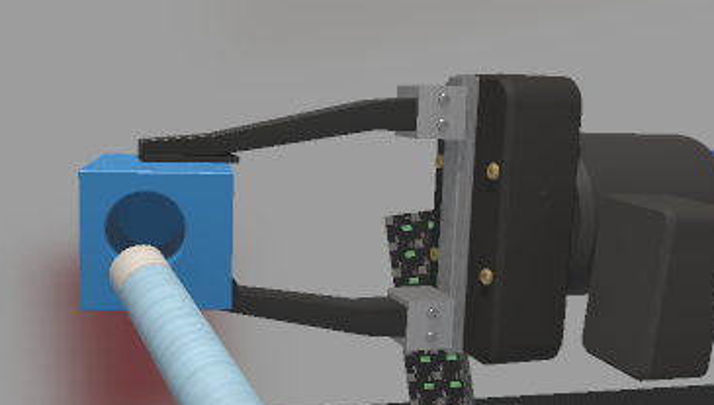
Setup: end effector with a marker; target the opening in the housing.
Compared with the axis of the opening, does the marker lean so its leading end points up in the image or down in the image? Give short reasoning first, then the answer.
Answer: Leading end at (136, 267)
50 mm back along its center line: (214, 396)
If it were straight, that would be at (116, 326)
The difference has a component of 87.1 px down in the image
At about 4.86 px/mm, that's 87.1 / 4.86 = 17.9 mm
Its back end leans asin(17.9 / 50) = 21° that way, so its leading end points up in the image
=> up

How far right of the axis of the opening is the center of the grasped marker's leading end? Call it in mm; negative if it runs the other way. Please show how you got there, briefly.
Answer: Leading end at (136, 267), opening at (145, 231)
Gap along the axis ≈ 3.3 mm
Pushed straight in, it lands at (136, 264)
Its miss has a component of 9.8 px left
Scale that way ≈ 3.96 px/mm
Offset = 9.8 / 3.96 = 2.5 mm
=> -2.5

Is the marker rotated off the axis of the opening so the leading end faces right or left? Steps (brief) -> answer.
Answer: Leading end at (136, 267)
50 mm back along its center line: (214, 396)
If it were straight, that would be at (116, 326)
The difference has a component of 94.5 px right
At about 5.15 px/mm, that's 94.5 / 5.15 = 18.3 mm
Its back end leans asin(18.3 / 50) = 21° that way, so its leading end points left
=> left

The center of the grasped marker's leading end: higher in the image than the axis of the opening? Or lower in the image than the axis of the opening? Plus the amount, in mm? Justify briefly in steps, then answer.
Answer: Leading end at (136, 267), opening at (145, 231)
Gap along the axis ≈ 3.3 mm
Pushed straight in, it lands at (136, 264)
Its miss has a component of 33.0 px down in the image
Scale that way ≈ 3.81 px/mm
Offset = 33.0 / 3.81 = 8.7 mm
=> lower, 8.7 mm
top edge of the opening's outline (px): (144, 192)
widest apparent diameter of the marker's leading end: 50 px
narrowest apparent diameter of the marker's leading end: 38 px
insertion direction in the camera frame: [-0.14, -0.14, 0.98]
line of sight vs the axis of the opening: 11°
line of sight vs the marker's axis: 38°
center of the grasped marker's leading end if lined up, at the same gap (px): (144, 233)
